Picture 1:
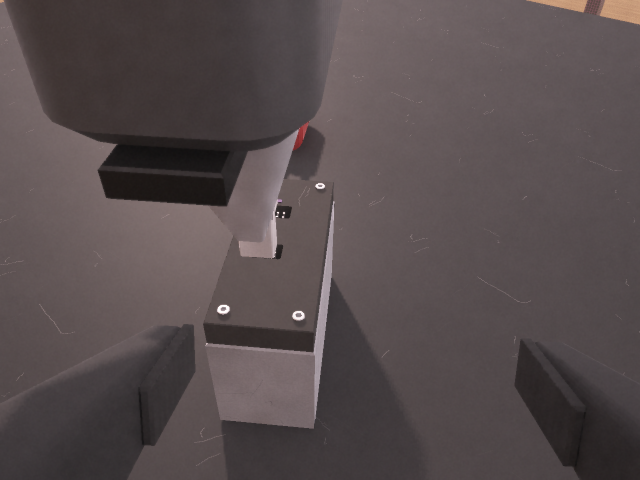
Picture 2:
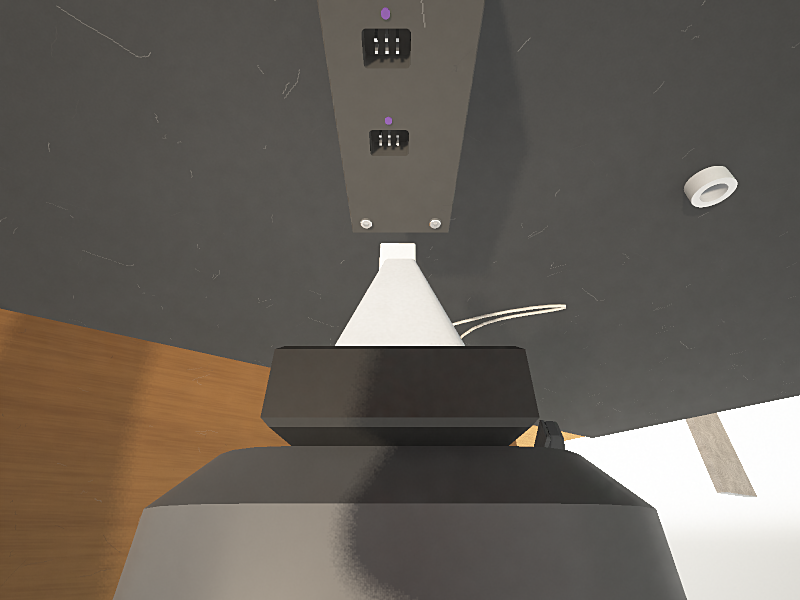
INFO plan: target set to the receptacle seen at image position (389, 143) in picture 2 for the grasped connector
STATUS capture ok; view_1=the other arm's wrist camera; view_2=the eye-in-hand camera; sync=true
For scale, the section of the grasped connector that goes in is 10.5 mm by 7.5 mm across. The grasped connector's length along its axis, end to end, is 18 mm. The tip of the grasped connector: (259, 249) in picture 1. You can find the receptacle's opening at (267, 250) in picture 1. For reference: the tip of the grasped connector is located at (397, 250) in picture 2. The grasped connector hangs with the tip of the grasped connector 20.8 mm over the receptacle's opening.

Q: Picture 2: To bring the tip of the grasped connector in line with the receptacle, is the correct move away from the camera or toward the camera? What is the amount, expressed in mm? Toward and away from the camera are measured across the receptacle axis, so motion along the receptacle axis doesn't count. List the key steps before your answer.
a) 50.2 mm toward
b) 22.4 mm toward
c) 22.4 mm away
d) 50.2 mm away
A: Picture 2: tip at (397, 250), receptacle at (389, 143)
Picture 1: tip at (259, 249), receptacle at (267, 250)
Let g be the gap along the axis, d the offset away from picture 2's camera, and s the offset to the right in picture 2
s ≈ 3.1 mm
In picture 2 it looks 30.1 mm out along the axis: 0.55 g + 0.84 d - 0.02 s = 30.1
In picture 1 it looks 0.5 mm out along the axis: 0.75 g - 0.65 d - 0.16 s = 0.5
Solving: g = 20.7 mm, d = 22.4 mm
Final answer: b

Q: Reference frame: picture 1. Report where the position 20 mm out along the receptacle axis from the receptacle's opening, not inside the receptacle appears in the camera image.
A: (264, 207)

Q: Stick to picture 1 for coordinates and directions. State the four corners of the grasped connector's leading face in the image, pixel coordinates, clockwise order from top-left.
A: (244, 240), (277, 242), (273, 259), (239, 256)

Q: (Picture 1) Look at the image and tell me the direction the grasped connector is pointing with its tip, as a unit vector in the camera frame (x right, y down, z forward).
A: [0.00, 0.75, 0.66]

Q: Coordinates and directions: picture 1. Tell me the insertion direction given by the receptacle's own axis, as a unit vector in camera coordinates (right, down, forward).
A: [-0.01, 0.76, 0.65]

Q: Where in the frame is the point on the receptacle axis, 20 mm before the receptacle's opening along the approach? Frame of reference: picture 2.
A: (387, 189)

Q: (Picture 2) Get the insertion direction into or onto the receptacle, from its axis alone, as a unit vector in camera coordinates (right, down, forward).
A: [0.00, -0.83, 0.55]

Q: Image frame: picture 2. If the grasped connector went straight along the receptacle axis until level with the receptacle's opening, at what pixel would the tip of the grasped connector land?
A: (398, 204)

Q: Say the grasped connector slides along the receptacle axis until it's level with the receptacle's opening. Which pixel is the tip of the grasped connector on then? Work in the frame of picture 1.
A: (262, 295)

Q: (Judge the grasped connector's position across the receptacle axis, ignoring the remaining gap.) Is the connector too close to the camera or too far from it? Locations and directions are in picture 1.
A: Too close

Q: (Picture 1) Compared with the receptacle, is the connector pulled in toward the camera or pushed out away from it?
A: Pulled in
